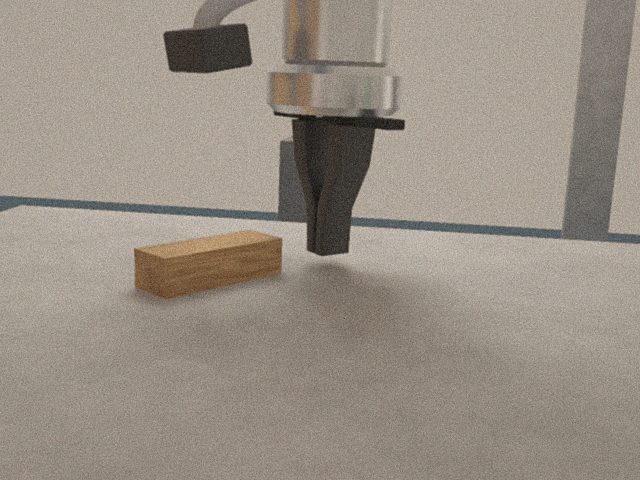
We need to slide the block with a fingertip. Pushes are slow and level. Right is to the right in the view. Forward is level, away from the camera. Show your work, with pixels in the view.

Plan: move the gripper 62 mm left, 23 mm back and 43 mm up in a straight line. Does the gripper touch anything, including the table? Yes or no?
Path of the gripper's tip: (327, 251) to (228, 187)
Height above the table: 9 mm to 52 mm
Nothing is in the way.
Answer: No
